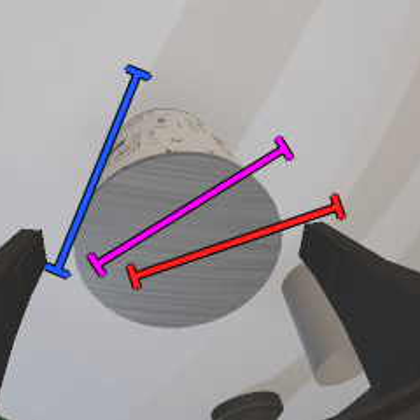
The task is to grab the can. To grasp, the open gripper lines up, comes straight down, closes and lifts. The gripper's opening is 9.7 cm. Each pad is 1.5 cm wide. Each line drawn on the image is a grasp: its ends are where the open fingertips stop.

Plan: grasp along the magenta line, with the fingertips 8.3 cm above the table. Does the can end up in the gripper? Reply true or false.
true
